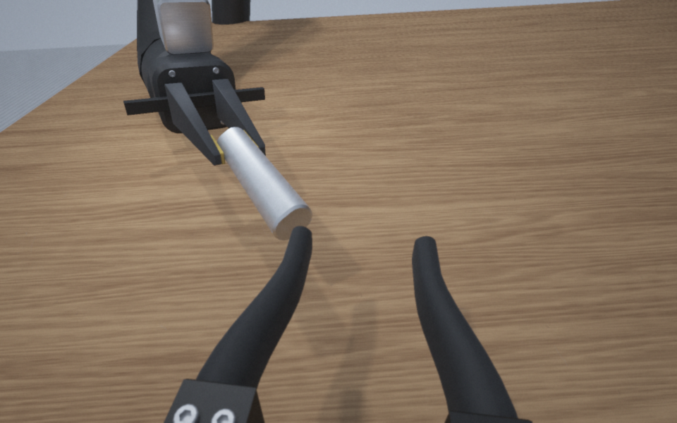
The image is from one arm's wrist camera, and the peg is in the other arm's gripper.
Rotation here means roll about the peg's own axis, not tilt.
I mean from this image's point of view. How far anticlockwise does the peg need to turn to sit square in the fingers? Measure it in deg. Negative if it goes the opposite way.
-32
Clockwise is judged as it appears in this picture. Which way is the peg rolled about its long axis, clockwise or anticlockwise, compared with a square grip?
Anticlockwise
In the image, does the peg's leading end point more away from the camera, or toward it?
Toward
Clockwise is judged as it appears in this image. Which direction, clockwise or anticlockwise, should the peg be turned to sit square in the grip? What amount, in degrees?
Clockwise, 32°
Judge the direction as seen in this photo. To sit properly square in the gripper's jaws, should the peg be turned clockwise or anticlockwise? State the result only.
Clockwise
